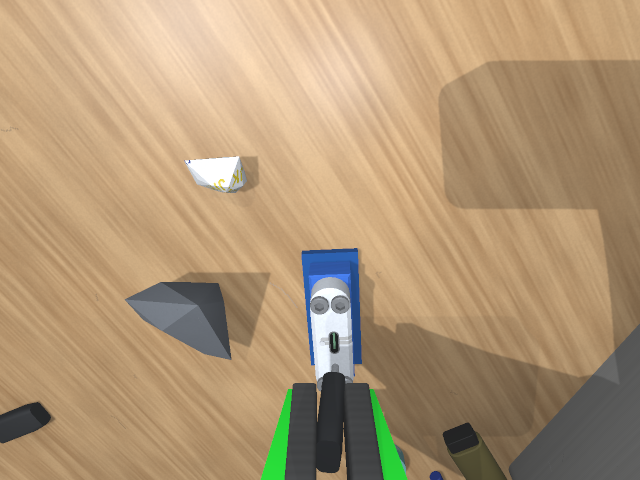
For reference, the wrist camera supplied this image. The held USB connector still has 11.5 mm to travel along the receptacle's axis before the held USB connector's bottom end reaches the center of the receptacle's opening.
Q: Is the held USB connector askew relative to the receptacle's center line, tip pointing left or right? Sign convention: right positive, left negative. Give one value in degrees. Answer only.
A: 3
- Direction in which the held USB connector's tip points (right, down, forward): [0.09, -0.37, 0.93]
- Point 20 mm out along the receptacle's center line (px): [333, 380]
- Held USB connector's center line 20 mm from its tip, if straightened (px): [334, 418]
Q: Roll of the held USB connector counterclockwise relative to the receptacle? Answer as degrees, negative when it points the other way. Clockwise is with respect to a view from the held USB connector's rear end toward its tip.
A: -4
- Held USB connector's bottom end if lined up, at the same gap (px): [333, 363]
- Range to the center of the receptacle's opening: 15.5 cm
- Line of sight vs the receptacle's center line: 35°
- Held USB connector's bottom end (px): [335, 373]
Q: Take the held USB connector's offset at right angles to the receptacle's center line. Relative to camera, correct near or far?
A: Near
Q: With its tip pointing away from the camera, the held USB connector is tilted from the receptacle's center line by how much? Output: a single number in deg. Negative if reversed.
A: 0
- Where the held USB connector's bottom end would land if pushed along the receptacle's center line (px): [335, 352]
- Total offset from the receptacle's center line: 4.1 mm
